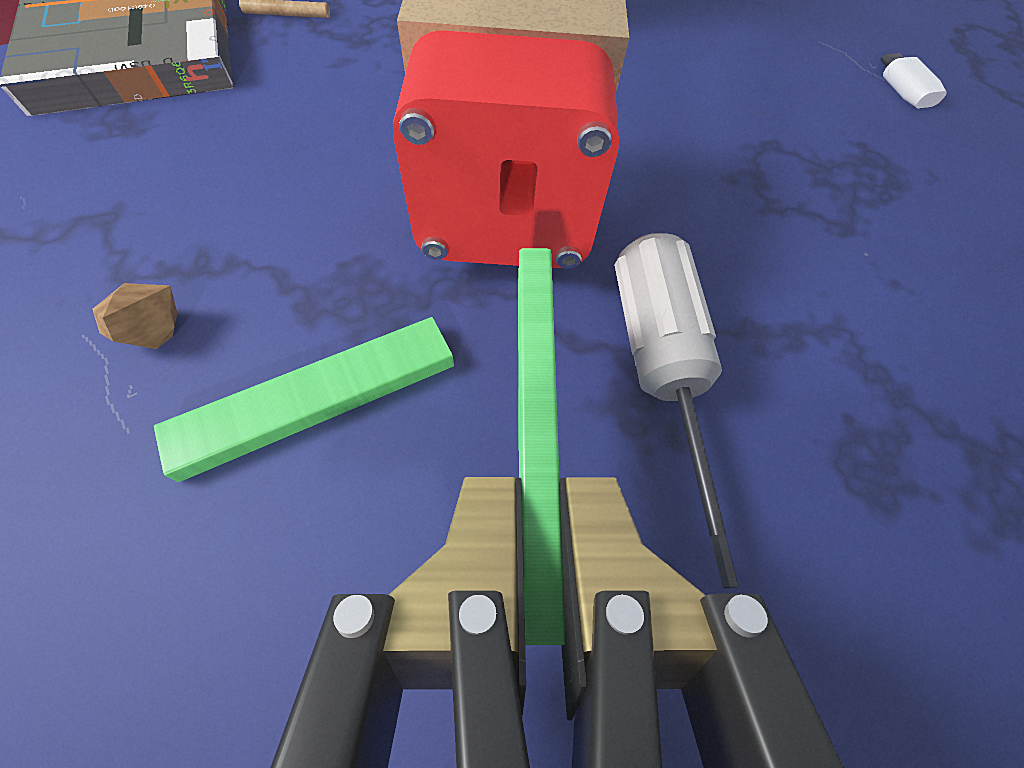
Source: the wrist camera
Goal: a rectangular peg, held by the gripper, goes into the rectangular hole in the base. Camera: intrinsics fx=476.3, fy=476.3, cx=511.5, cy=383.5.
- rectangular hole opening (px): (517, 189)
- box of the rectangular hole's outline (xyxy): [499, 159, 538, 216]
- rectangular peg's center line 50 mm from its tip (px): (538, 517)
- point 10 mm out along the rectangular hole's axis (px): (515, 222)
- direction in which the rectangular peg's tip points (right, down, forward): [0.00, -0.93, 0.37]
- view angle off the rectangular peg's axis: 55°

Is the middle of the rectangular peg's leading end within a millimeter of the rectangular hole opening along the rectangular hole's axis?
no
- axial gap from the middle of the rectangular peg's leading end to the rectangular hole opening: 22.3 mm
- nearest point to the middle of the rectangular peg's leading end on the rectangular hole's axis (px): (512, 266)
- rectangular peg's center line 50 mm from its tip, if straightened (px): (524, 512)
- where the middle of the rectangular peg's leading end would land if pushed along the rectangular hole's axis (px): (536, 192)

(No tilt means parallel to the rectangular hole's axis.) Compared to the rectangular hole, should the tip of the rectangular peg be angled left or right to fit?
Right.

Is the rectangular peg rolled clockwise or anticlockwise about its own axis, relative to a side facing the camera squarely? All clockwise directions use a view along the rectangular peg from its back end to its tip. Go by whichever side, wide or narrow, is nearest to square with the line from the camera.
clockwise

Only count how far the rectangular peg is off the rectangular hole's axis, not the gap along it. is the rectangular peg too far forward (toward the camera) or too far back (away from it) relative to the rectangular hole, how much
too far back, 0.6 mm

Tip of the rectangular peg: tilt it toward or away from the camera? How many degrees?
Away, 5°

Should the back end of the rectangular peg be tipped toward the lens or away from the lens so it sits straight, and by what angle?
Toward the lens, 5°
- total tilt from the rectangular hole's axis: 6°
